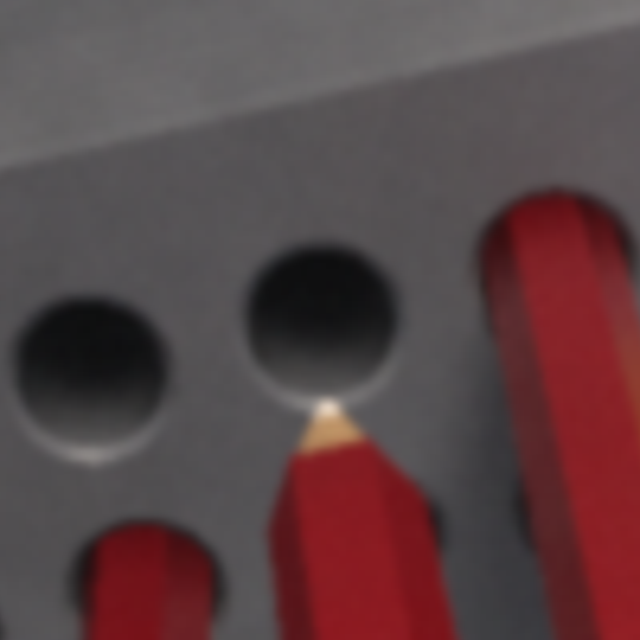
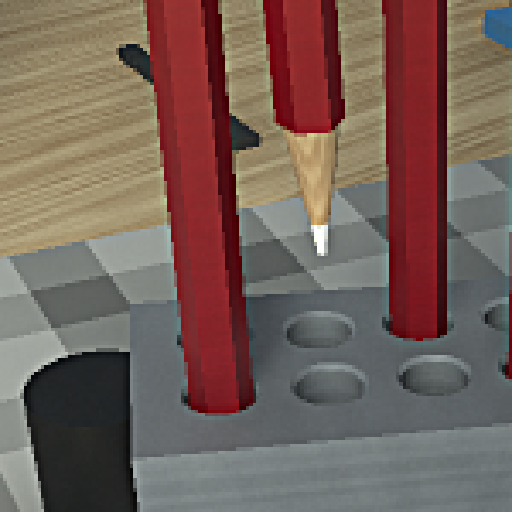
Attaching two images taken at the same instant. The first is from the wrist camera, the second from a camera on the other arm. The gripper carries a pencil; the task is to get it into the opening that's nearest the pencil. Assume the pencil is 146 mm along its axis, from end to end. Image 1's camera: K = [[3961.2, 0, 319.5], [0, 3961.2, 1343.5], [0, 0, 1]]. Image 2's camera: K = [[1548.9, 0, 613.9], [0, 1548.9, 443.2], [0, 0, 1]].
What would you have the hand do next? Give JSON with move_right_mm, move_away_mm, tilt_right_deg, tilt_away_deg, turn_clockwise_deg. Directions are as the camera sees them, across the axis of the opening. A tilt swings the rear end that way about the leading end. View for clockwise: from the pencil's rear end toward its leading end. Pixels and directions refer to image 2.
{"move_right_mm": 0.1, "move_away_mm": 1.6, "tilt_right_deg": 2, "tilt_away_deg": 1, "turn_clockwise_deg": 0}
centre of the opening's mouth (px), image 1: [321, 327]
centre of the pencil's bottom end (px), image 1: [326, 410]
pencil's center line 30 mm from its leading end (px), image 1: [357, 587]
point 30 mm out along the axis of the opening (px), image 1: [332, 494]
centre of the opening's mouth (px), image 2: [329, 383]
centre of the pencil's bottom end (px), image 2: [322, 253]
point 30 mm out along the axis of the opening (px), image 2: [319, 181]
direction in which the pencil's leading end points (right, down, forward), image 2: [-0.04, 0.80, 0.60]
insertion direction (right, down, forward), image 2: [-0.06, 0.81, 0.58]
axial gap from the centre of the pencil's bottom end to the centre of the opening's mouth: 20.8 mm
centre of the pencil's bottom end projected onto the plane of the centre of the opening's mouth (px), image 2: [329, 390]
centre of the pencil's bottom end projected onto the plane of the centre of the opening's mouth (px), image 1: [319, 300]

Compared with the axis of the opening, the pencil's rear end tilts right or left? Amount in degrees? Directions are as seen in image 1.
right, 2°
